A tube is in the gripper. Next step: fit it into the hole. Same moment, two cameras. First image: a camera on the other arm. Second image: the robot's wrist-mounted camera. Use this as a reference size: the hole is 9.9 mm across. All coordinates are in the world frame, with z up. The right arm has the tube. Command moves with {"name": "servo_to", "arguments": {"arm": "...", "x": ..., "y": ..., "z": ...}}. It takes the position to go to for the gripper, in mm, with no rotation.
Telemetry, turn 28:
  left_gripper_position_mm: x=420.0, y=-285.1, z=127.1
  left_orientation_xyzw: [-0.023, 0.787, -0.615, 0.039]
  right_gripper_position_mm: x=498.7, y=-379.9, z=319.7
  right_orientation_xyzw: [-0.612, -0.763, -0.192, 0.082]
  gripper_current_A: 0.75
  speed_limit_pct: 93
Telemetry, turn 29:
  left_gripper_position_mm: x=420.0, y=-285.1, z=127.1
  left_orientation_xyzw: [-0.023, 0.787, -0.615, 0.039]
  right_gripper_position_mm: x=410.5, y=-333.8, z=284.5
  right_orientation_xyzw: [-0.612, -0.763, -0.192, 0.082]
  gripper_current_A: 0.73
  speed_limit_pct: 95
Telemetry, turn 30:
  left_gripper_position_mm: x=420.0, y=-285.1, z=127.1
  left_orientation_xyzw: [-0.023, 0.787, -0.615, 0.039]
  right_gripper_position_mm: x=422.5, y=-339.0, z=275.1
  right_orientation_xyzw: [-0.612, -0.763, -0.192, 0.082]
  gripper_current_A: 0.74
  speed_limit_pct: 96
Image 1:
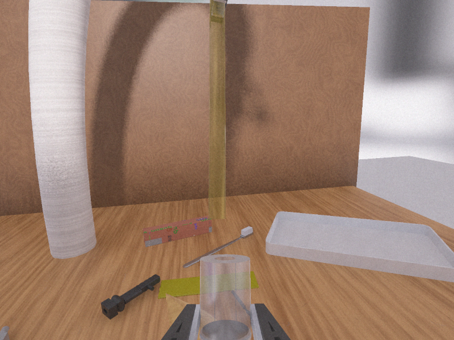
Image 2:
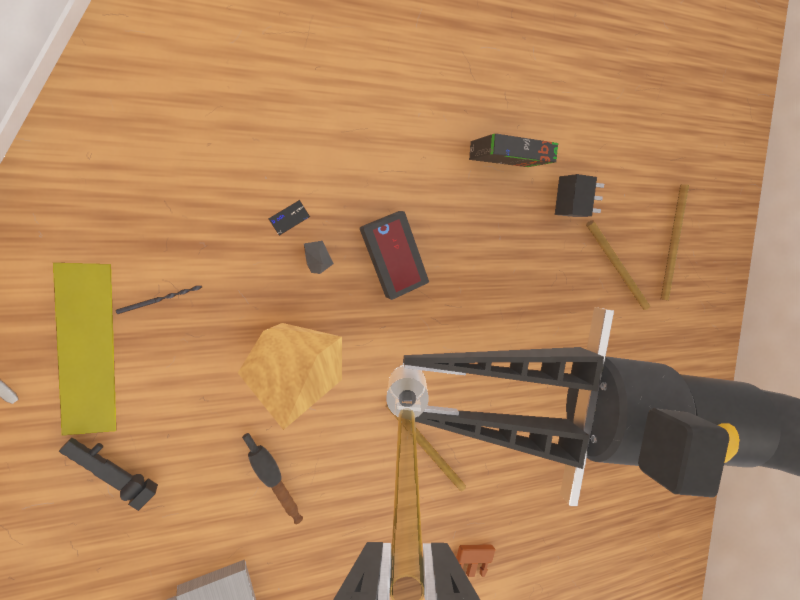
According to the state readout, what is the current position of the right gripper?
x=422.5, y=-339.0, z=275.1
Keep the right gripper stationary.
{"name": "servo_to", "arguments": {"arm": "right", "x": 422.5, "y": -339.0, "z": 275.1}}
